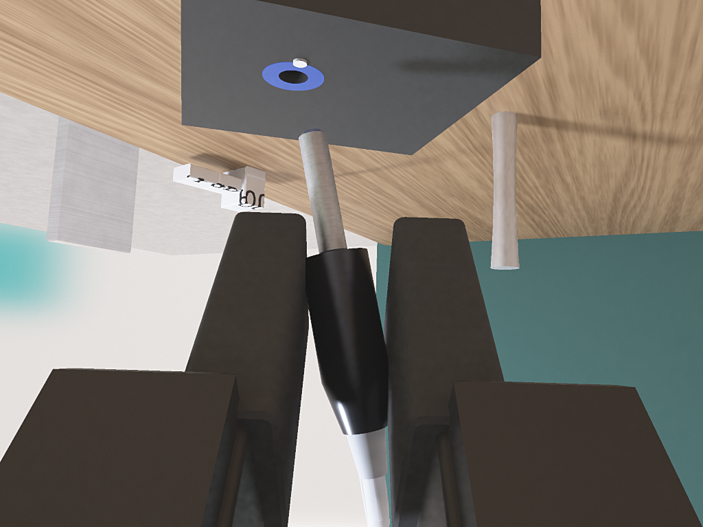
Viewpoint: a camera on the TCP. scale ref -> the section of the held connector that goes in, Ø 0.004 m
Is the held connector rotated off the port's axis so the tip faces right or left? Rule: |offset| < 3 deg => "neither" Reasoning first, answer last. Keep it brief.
Tip at (311, 132)
30 mm back along its center line: (349, 341)
If it were straight, that would be at (302, 345)
The difference has a component of 46.3 px right
At about 7.35 px/mm, that's 46.3 / 7.35 = 6.3 mm
Its tail end leans asin(6.3 / 30) = 12° that way, so its tip points left
Answer: Left
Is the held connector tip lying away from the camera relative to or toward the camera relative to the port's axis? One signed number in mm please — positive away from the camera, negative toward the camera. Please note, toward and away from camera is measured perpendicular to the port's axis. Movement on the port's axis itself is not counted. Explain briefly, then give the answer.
Tip at (311, 132), port at (293, 76)
Gap along the axis ≈ 10.3 mm
Pushed straight in, it lands at (314, 64)
Its miss has a component of 14.5 px toward the camera
Scale that way ≈ 3.15 px/mm
Offset = 14.5 / 3.15 = 4.6 mm
Answer: -4.6
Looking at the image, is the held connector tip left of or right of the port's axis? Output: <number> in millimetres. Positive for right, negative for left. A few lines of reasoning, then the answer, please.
Tip at (311, 132), port at (293, 76)
Gap along the axis ≈ 10.3 mm
Pushed straight in, it lands at (314, 64)
Its miss has a component of 20.7 px right
Scale that way ≈ 6.76 px/mm
Offset = 20.7 / 6.76 = 3.1 mm
Answer: 3.1
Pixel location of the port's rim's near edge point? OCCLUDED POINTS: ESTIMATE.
(293, 69)
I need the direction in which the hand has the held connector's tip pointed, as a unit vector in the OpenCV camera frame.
[-0.18, -0.98, 0.12]
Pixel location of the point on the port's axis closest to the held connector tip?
(290, 142)
